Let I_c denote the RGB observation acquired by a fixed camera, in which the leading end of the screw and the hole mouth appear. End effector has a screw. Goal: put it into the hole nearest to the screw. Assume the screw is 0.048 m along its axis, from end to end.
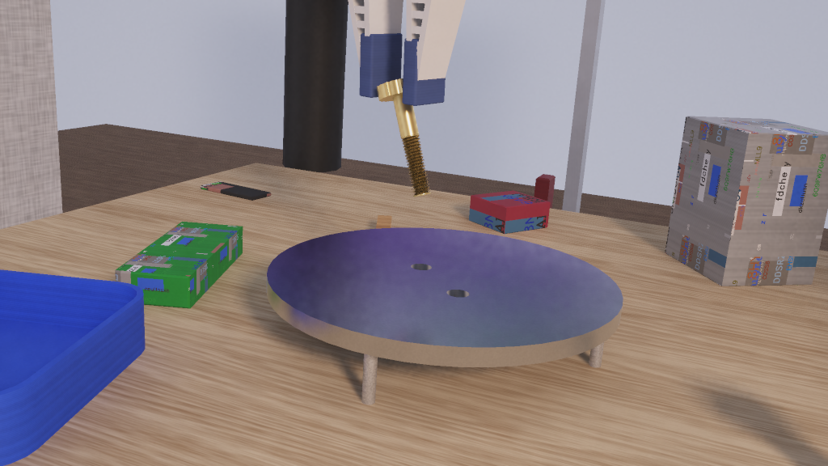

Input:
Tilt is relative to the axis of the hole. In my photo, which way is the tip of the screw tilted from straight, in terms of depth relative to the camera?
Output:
Toward the camera
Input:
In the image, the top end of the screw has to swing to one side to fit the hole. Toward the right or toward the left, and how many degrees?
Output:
Toward the right, 16°
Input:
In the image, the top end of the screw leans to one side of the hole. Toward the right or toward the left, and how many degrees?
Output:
Toward the left, 16°
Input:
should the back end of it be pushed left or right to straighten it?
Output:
right
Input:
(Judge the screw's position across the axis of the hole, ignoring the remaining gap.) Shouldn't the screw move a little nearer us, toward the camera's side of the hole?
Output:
No
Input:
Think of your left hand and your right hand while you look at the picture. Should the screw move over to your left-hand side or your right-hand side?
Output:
It should move over to the right-hand side.
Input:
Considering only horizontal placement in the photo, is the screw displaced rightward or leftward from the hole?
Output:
It's displaced leftward.
